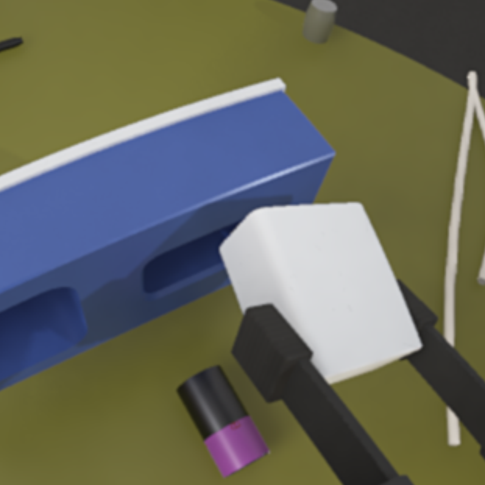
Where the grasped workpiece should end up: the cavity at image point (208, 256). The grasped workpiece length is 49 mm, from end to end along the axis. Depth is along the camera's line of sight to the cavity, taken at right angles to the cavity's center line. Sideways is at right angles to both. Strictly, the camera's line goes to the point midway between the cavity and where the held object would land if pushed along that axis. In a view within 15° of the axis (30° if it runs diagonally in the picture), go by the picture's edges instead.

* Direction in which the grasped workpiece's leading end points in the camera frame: [-0.29, -0.93, 0.23]

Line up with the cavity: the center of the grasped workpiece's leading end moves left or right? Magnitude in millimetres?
29.3 mm left

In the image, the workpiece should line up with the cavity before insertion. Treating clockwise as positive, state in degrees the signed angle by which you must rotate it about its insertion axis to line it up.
-17°

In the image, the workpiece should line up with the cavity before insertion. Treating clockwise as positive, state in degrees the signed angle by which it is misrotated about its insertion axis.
+17°
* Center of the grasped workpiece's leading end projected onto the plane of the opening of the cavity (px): (269, 193)
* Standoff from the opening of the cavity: 13.4 mm
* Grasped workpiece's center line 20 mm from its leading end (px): (316, 282)
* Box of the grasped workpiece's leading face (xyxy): [216, 202, 363, 250]
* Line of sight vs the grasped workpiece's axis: 70°

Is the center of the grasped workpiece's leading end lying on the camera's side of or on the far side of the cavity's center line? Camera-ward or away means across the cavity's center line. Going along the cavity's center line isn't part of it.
Camera's side

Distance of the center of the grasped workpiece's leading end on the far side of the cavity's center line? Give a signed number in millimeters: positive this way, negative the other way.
-15.8
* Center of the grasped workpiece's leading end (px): (292, 225)

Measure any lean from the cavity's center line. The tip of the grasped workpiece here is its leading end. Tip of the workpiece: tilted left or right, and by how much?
Right by 11°

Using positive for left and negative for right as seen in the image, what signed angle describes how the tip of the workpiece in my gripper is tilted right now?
-11°
